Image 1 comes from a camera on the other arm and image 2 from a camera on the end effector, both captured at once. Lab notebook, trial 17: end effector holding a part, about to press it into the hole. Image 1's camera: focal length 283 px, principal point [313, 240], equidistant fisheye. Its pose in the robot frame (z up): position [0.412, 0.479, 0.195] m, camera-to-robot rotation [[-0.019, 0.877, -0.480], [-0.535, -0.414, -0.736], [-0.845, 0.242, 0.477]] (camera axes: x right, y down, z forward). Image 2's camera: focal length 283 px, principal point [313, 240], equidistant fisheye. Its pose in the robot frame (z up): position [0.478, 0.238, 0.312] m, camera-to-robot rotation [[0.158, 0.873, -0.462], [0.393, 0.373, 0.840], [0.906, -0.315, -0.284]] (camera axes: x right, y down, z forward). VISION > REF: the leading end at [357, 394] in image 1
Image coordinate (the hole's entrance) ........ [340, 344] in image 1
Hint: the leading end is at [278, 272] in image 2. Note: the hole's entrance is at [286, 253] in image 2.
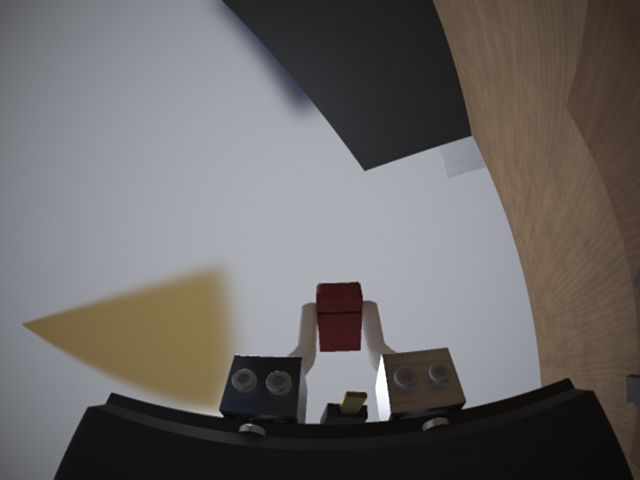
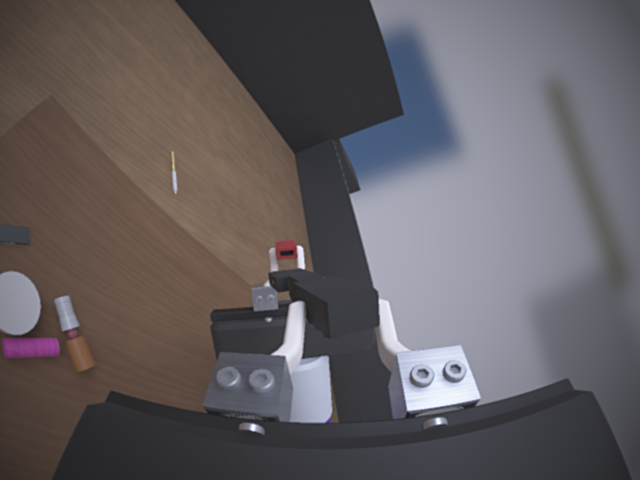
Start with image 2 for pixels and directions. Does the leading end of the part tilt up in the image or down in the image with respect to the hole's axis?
Down
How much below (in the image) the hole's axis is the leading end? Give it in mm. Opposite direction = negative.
+6.1
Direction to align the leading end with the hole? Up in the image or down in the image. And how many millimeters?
6.1 mm up
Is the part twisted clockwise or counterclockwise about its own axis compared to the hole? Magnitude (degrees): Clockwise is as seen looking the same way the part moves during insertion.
0°
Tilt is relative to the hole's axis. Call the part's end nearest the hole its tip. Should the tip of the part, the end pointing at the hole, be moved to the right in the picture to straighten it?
Yes
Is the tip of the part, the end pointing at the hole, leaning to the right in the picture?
No
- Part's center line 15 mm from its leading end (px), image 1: [348, 410]
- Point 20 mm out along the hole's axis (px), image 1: [340, 379]
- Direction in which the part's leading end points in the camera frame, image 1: [0.14, -0.85, -0.51]
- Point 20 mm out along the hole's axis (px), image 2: [288, 260]
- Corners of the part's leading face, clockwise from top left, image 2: [271, 271], [285, 269], [286, 274], [272, 276]
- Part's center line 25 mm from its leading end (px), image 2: [290, 279]
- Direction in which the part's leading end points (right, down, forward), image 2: [-0.34, -0.02, 0.94]
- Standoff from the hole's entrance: 23.2 mm
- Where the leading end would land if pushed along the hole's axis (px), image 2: [277, 262]
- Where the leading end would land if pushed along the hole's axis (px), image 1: [359, 354]
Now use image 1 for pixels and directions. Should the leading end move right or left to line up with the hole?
Left
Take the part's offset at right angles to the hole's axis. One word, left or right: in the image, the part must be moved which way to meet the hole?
left
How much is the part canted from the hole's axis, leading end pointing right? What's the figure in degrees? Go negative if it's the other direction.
+13
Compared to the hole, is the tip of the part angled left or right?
Right.
